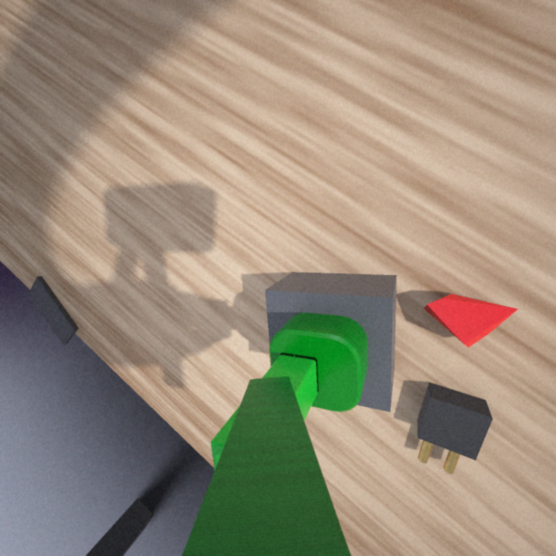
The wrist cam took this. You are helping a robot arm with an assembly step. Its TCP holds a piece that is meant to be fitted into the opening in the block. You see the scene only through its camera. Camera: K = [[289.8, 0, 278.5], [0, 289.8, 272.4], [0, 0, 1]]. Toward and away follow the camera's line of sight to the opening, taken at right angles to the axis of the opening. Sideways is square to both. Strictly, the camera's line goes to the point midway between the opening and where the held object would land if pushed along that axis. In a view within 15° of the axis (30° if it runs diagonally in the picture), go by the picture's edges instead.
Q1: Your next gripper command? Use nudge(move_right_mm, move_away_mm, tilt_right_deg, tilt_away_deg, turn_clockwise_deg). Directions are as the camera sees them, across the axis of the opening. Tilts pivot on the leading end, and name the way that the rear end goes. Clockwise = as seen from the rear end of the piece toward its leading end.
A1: nudge(-0.1, 0.2, 0, 0, 0)

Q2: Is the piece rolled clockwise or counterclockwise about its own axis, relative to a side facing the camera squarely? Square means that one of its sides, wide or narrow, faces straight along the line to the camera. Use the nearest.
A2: counterclockwise
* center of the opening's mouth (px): [299, 372]
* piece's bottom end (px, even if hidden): [298, 374]
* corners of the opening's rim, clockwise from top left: [279, 351], [317, 357], [318, 393], [282, 386]
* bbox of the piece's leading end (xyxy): [280, 355, 316, 393]
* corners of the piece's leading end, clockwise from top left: [280, 355], [314, 360], [316, 393], [283, 386]
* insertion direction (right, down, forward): [0.40, -0.24, 0.88]
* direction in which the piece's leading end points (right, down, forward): [0.40, -0.24, 0.89]
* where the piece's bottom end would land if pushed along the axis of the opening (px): [299, 372]
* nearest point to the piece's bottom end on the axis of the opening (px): [297, 374]
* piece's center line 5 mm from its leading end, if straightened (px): [293, 381]
